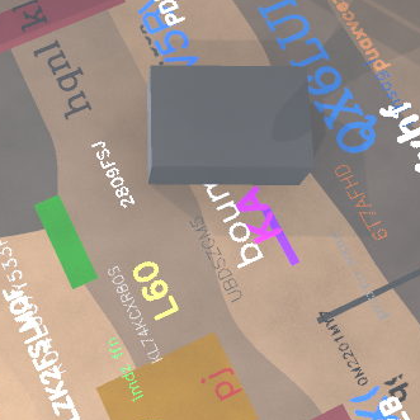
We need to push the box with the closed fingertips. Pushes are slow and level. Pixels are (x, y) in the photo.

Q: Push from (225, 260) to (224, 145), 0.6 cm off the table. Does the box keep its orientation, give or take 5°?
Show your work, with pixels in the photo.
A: In the photo, it goes mostly up.
The center of mass is at (226, 126). Projected to the push's height, it's at (224, 131).
The push's line passes through the center of mass.
Pushing up, through the center of mass, slides it with almost no turn.
Answer: Yes
